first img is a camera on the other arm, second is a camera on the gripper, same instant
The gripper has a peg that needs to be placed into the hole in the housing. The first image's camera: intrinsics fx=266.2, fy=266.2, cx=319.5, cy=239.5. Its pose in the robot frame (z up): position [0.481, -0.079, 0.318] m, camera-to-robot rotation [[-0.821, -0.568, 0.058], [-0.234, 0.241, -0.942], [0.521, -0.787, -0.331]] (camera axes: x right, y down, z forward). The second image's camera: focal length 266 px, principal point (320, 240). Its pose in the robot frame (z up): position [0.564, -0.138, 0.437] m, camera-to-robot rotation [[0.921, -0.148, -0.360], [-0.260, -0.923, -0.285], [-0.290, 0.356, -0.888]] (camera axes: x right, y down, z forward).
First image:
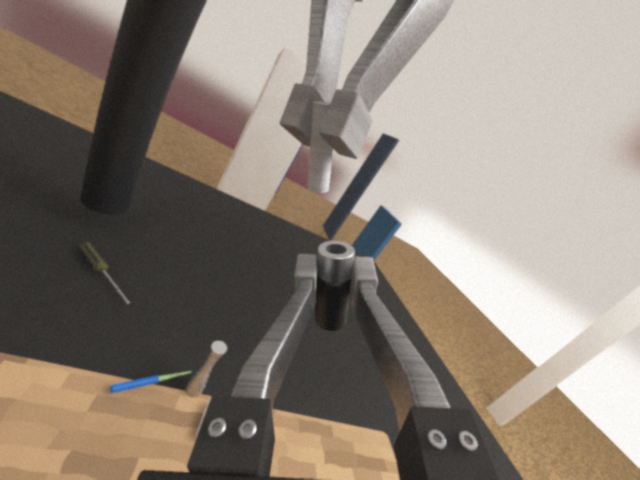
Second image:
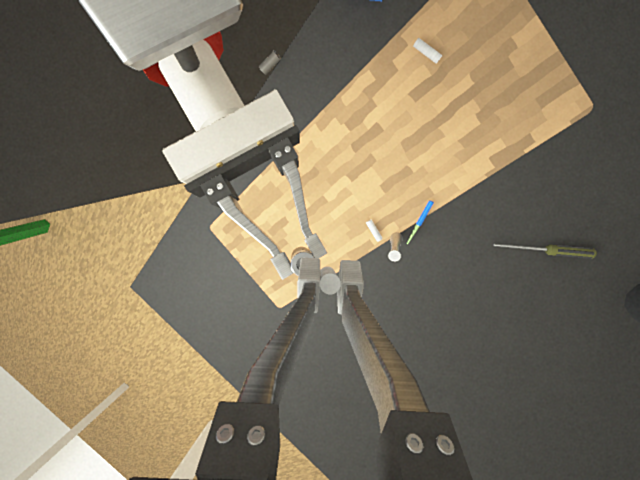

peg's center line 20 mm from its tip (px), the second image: (328, 278)
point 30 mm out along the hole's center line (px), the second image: (305, 271)
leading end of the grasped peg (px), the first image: (317, 188)

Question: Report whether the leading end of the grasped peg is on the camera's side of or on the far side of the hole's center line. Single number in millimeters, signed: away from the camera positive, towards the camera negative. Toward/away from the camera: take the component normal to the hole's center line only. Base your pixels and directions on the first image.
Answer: +8.6

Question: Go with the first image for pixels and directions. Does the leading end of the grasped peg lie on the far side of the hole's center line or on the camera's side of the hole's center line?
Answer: far side
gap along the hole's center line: 28.3 mm
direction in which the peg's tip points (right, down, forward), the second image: [-0.01, 0.01, 1.00]
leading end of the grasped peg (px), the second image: (327, 274)
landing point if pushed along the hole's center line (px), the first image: (315, 239)
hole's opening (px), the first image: (336, 248)

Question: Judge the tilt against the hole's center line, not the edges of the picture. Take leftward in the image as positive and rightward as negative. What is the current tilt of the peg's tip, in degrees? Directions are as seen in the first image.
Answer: 2.8°

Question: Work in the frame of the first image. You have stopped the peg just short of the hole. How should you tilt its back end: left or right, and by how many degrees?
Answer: Left, 2.8°
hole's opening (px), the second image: (303, 264)
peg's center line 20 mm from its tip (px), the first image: (321, 146)

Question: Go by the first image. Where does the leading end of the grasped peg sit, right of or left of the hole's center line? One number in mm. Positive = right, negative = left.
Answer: -10.9

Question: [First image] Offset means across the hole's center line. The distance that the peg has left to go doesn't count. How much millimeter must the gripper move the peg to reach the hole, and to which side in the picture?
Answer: 10.9 mm to the right
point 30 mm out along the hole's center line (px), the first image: (340, 191)
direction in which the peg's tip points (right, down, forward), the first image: [-0.09, 0.84, 0.54]
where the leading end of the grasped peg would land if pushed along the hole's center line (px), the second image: (322, 267)

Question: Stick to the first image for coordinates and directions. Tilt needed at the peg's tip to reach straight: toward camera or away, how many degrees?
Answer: Toward, 5.6°

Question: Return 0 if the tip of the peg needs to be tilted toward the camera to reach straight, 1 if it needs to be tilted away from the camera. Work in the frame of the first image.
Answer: 0

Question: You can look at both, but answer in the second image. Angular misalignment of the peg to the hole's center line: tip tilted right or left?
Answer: right
